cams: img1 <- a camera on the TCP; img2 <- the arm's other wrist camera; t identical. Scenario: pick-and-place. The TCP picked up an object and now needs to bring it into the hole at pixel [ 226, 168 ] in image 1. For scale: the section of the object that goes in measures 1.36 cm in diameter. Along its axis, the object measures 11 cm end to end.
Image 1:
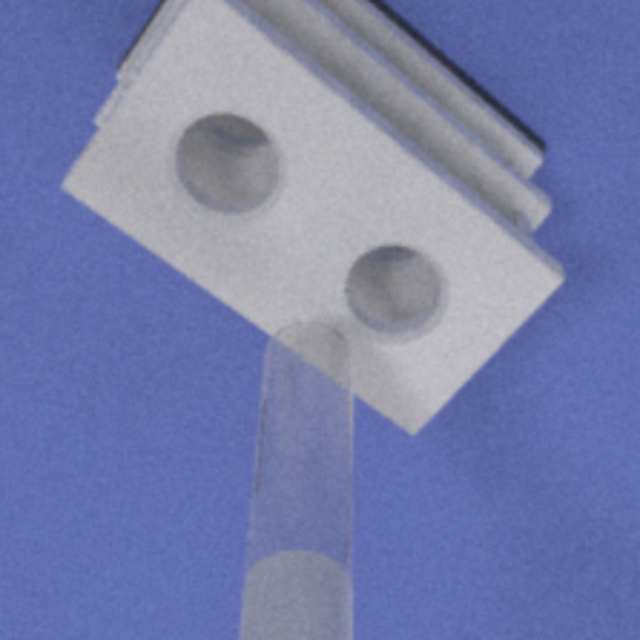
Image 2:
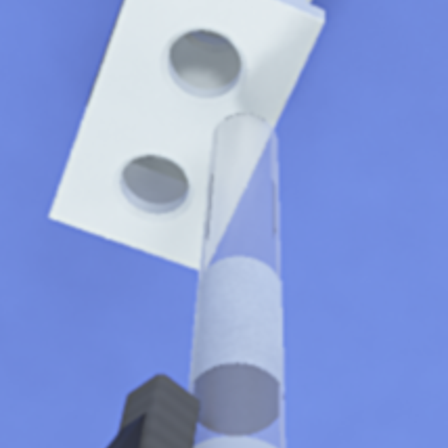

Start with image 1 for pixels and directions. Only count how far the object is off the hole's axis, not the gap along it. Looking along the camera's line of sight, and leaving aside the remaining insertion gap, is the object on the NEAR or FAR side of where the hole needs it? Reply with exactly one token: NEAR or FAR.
FAR

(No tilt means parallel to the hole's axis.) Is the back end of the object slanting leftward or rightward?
It slants rightward.

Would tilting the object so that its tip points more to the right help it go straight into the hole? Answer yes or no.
yes

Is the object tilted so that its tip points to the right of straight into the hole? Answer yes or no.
no

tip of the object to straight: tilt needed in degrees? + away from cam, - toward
+3°

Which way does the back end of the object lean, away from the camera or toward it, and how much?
Away from the camera, 3 degrees.

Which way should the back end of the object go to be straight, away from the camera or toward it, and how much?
Toward the camera, 3 degrees.

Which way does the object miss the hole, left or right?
right
